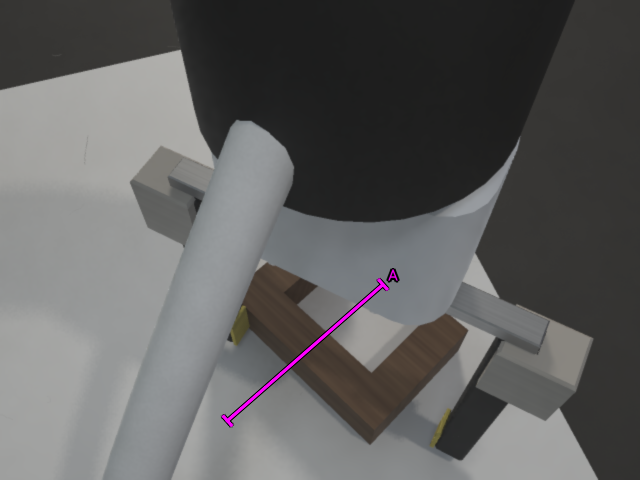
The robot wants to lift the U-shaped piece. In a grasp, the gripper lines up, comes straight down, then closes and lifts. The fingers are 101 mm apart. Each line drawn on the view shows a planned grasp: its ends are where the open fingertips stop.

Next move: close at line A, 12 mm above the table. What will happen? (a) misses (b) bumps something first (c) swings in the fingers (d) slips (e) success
e
